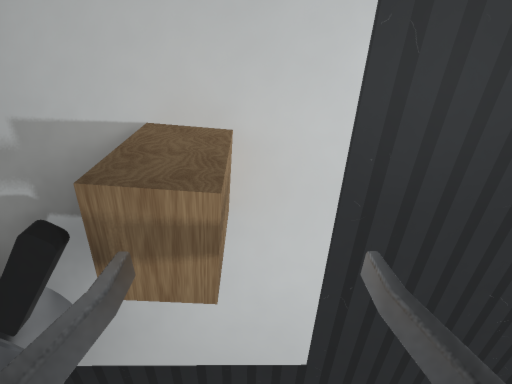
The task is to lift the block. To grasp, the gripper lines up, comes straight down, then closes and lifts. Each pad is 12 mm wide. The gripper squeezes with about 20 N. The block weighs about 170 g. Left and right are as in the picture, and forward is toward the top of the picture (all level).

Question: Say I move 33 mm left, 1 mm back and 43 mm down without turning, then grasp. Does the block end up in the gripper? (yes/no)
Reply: yes

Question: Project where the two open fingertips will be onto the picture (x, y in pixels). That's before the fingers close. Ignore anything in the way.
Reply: (98, 205) and (267, 206)

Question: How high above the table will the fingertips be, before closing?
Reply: 57 mm

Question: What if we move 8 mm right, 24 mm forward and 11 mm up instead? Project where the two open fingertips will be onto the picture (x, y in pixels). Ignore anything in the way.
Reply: (128, 229) and (416, 229)

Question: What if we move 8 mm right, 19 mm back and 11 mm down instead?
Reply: (171, 278) and (364, 277)
